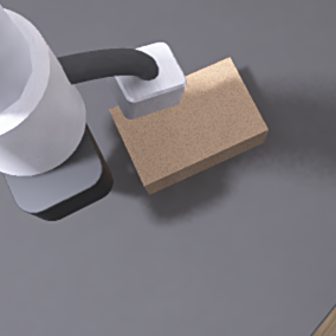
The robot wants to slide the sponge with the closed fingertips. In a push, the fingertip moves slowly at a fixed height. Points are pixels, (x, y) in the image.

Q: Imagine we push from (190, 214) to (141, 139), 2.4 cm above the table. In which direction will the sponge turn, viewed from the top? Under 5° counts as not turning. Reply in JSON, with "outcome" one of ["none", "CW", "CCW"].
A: {"outcome": "CW"}
